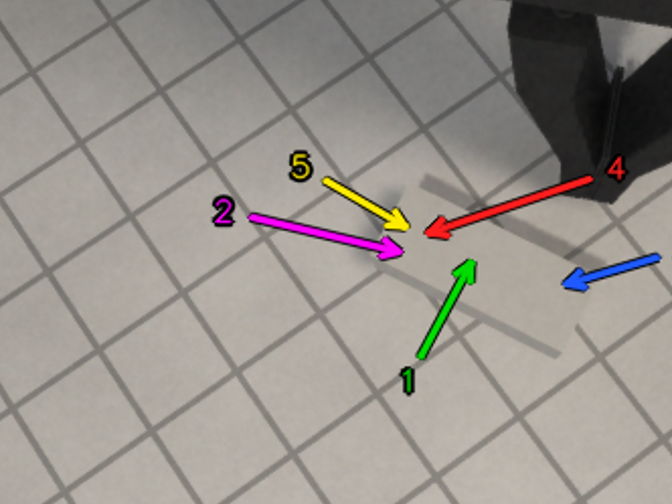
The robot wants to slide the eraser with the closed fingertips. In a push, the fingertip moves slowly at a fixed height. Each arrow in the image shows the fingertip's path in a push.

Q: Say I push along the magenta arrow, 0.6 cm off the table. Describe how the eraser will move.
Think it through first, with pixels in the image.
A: The push goes from (251, 217) to (399, 251).
In the image, it goes mostly right.
The center of mass is at (483, 272).
The push's line passes through the center of mass.
Pushing right, through the center of mass, slides it with almost no turn.
Answer: It slides along with almost no turn.
